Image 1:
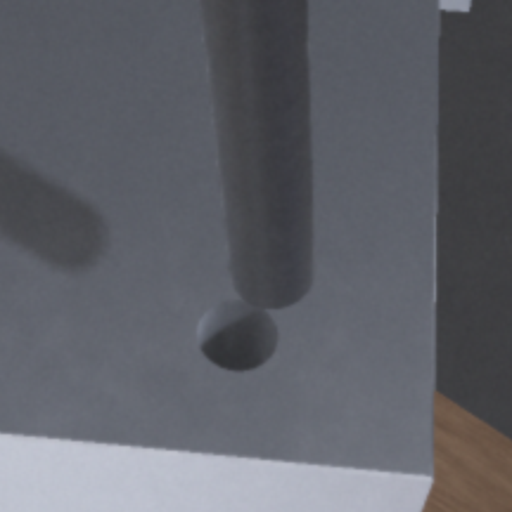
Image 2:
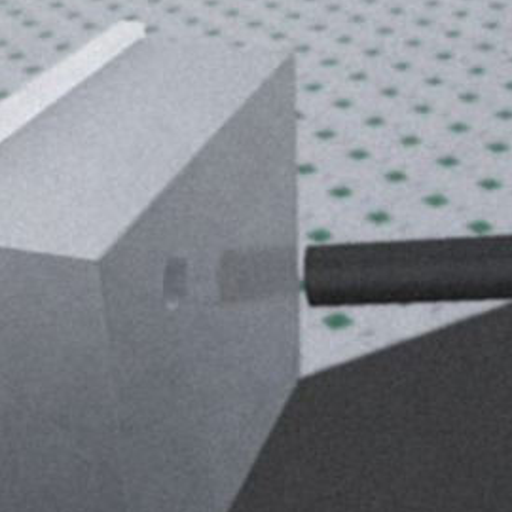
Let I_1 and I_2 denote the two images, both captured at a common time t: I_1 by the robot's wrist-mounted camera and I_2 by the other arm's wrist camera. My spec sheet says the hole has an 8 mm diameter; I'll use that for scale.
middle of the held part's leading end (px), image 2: [309, 276]
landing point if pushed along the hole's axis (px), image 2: [168, 256]
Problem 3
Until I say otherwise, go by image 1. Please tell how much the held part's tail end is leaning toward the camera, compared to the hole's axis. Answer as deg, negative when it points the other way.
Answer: +8
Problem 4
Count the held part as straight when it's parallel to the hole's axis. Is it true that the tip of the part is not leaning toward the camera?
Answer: Yes
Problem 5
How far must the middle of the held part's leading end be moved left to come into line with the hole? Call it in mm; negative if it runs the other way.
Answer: +1.9
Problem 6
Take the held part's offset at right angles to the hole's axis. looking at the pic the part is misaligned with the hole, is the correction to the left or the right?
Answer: to the left
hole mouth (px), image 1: [237, 335]
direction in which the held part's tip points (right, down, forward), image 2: [-0.97, 0.03, 0.24]
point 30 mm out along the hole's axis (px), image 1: [274, 158]
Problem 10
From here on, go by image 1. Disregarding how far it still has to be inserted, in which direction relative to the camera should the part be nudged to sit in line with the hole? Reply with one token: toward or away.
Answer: away
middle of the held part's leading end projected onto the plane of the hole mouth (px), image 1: [249, 373]
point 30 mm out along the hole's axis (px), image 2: [402, 311]
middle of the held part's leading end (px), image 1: [272, 270]
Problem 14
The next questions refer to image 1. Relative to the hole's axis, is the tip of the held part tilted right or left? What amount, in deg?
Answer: right, 7°
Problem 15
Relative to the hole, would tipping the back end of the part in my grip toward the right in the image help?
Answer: Yes
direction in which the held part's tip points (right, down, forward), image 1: [-0.03, 0.57, 0.82]
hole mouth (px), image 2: [175, 279]
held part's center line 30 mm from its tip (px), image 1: [260, 100]
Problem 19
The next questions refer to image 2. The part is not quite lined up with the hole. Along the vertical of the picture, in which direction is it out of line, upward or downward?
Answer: Upward
